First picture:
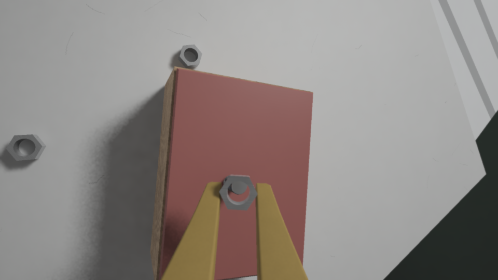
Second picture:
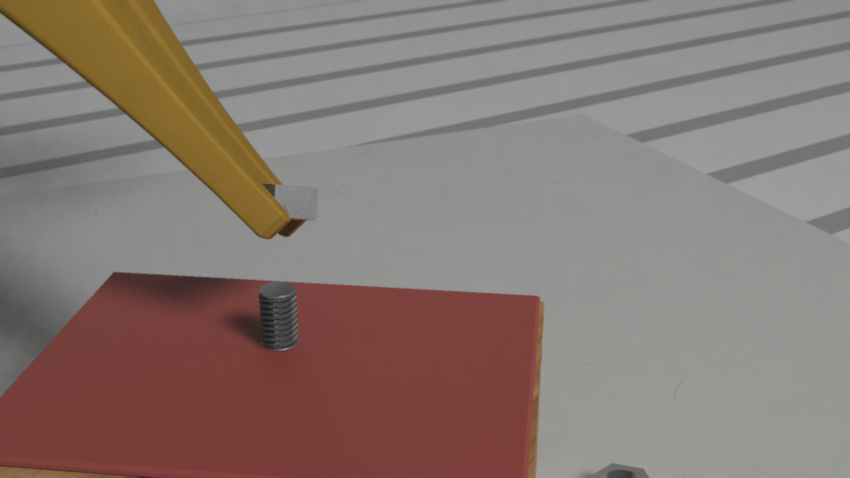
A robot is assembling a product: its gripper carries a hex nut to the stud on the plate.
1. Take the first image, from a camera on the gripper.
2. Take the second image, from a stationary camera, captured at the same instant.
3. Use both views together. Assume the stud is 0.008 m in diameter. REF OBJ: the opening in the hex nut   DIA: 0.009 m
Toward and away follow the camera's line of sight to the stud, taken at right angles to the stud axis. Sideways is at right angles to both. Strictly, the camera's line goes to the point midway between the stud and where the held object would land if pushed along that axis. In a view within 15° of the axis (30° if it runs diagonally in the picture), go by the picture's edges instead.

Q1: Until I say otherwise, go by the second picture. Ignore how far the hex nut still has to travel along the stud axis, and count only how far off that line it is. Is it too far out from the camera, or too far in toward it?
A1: Too far out from the camera, 5.5 mm.
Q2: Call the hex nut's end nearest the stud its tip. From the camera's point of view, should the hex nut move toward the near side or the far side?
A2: Toward the near side.
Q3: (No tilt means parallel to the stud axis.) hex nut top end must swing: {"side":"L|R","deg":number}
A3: {"side":"L","deg":7}
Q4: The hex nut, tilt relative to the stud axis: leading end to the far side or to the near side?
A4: near side
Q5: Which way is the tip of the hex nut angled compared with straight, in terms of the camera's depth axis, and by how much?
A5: Toward the camera, 20°
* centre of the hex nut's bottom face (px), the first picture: (238, 190)
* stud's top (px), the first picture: (239, 186)
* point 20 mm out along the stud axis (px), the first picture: (258, 194)
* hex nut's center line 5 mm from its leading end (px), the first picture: (238, 192)
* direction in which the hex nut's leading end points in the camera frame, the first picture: [-0.03, 0.07, 1.00]
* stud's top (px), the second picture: (277, 288)
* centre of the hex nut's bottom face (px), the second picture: (281, 218)
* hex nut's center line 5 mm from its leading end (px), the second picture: (283, 194)
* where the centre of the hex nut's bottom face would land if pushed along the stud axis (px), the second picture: (284, 277)
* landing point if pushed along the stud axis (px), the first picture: (228, 185)
